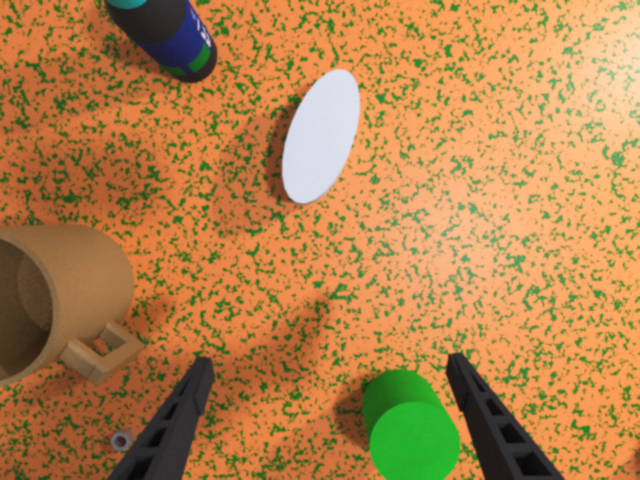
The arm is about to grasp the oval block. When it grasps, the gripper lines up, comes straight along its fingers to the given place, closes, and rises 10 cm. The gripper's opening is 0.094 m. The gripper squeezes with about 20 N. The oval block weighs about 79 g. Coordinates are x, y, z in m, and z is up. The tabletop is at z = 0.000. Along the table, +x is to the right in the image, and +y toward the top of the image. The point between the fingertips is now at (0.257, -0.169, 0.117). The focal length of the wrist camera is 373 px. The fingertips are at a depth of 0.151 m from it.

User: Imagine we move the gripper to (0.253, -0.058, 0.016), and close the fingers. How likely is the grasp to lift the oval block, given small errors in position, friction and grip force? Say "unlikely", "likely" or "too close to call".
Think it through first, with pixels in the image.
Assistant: Open fingertips: (250, 139) and (393, 136)
Their height above the table: 0.016 m
Way in: clear.
The fingers overlap it by 0.023 m from their tips.
Width at the pads: 0.044 m
Once gripped, the pads press on it about 10° from head-on.
Weight: about 79 g
Center of mass: (321, 142)
The pads can hold that.
Answer: likely

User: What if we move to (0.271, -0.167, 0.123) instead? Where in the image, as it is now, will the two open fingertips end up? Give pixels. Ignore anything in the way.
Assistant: (244, 366) and (487, 362)

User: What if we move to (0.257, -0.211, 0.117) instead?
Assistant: (215, 466) and (444, 463)

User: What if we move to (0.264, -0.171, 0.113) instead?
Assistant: (232, 365) and (459, 362)

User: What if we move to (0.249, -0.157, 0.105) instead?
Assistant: (201, 327) and (417, 323)
